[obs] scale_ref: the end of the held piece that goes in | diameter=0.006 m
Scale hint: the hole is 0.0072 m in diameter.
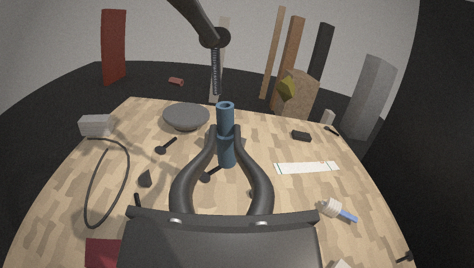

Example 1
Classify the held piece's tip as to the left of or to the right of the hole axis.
left

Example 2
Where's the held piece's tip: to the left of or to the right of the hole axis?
left
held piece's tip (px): [217, 94]
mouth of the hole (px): [224, 104]
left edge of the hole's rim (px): [219, 105]
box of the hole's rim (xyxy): [219, 102, 230, 107]
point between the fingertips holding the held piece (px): [215, 43]
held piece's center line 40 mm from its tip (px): [214, 31]
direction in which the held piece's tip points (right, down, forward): [0.00, 0.81, 0.58]
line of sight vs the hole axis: 64°
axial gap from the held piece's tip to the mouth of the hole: 8 mm
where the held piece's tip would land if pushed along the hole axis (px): [217, 105]
